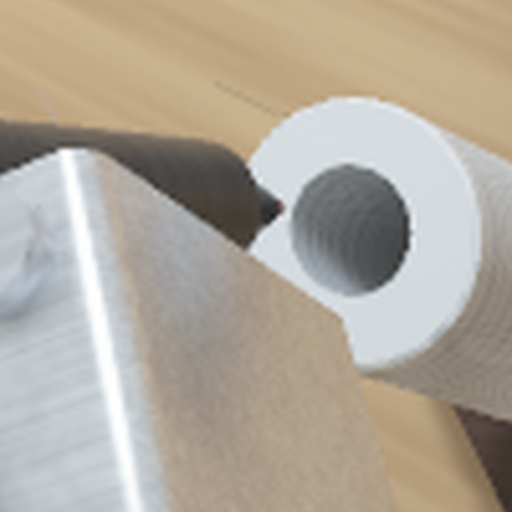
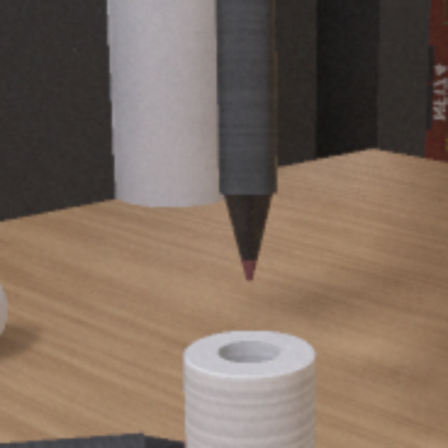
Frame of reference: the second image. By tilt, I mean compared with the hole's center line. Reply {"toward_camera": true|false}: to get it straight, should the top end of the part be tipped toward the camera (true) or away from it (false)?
{"toward_camera": true}
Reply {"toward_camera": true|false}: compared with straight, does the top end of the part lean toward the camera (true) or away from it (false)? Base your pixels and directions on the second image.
{"toward_camera": false}
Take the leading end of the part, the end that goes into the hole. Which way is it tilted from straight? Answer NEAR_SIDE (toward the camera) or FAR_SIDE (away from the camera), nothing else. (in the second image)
NEAR_SIDE
